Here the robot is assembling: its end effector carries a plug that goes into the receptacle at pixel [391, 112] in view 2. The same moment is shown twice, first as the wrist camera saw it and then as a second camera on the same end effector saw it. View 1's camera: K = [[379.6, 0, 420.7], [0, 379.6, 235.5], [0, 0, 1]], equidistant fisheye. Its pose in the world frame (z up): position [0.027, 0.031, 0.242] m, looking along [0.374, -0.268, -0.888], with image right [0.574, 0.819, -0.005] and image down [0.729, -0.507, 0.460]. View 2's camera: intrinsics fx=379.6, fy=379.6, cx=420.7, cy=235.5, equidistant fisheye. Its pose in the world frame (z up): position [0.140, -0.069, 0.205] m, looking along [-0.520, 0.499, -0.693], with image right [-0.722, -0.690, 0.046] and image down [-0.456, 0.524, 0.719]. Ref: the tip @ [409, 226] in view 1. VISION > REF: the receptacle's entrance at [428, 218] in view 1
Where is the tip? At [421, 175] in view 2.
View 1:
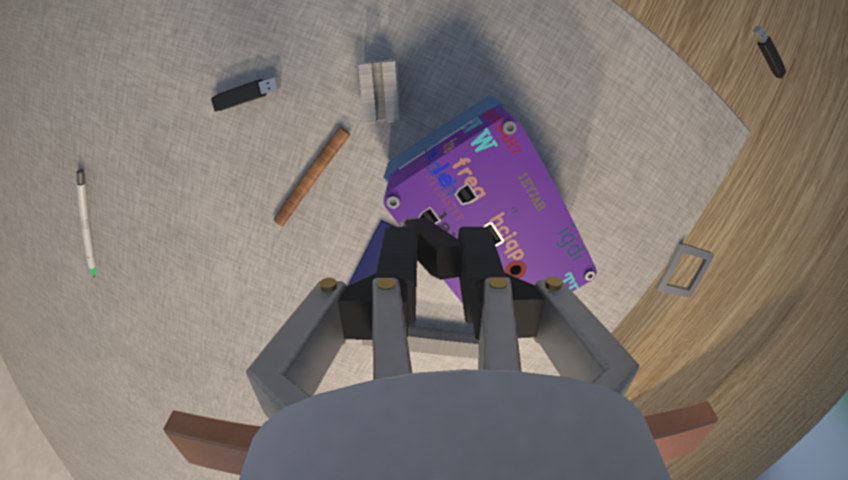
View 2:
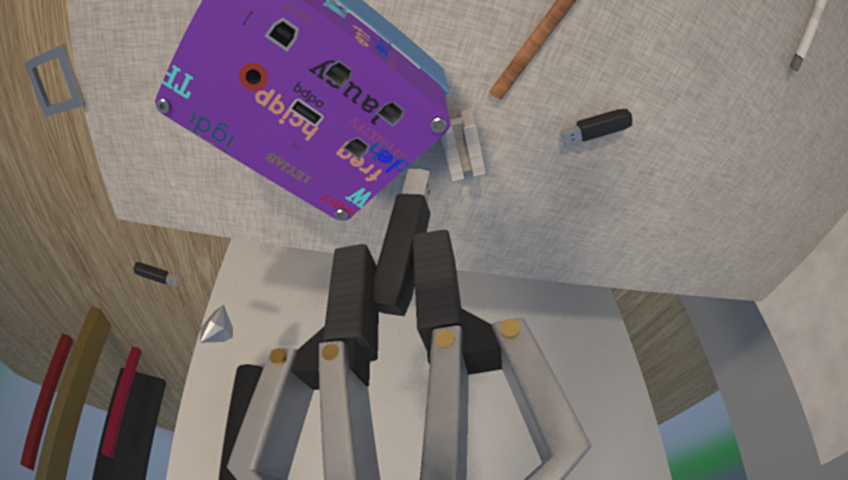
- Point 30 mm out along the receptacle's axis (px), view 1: [429, 247]
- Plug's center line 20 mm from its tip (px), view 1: [422, 238]
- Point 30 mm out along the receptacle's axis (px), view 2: [390, 153]
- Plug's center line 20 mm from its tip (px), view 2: [409, 223]
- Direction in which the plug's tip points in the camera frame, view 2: [0.20, -0.86, 0.47]
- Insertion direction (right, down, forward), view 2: [-0.05, -0.72, 0.69]
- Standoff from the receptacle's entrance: 32 mm
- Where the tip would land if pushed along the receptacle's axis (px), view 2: [417, 130]
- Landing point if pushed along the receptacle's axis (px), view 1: [411, 198]
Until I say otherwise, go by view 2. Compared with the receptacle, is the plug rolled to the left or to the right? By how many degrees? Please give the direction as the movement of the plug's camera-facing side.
34.4 degrees right
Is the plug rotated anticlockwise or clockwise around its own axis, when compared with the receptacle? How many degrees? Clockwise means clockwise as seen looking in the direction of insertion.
34.4 degrees clockwise
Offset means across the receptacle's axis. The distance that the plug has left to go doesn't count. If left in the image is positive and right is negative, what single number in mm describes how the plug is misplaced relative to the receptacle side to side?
-11 mm
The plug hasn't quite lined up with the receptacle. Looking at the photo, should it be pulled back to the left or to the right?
It should be pulled back to the left.
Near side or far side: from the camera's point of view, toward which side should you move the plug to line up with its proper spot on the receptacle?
Near side
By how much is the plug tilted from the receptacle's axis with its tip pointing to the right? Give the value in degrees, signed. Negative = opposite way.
+13.7
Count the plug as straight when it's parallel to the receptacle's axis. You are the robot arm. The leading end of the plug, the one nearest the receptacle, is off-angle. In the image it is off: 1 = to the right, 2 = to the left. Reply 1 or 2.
1
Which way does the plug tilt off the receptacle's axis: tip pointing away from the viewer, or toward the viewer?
Toward
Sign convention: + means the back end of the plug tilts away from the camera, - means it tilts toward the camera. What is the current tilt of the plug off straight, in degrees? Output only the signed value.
+15.8
